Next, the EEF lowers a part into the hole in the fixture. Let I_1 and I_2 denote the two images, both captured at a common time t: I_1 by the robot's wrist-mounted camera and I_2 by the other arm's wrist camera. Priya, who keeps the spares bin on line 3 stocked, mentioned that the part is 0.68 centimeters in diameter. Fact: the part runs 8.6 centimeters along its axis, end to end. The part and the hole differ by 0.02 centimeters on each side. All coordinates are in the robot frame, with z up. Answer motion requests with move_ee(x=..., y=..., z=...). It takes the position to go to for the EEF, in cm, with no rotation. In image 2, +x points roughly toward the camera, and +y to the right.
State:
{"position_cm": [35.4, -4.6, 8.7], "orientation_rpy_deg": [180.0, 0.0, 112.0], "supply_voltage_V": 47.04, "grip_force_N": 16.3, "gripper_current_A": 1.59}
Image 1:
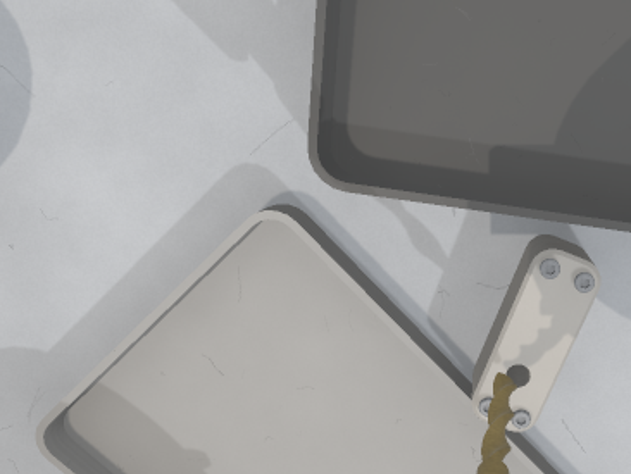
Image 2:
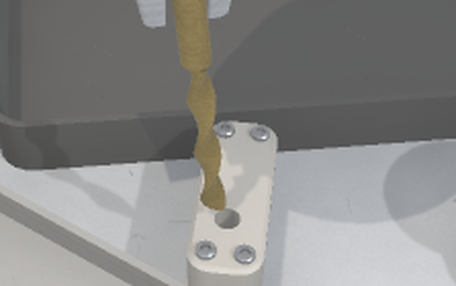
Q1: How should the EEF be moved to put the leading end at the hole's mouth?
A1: move_ee(x=35.3, y=-4.2, z=8.1)
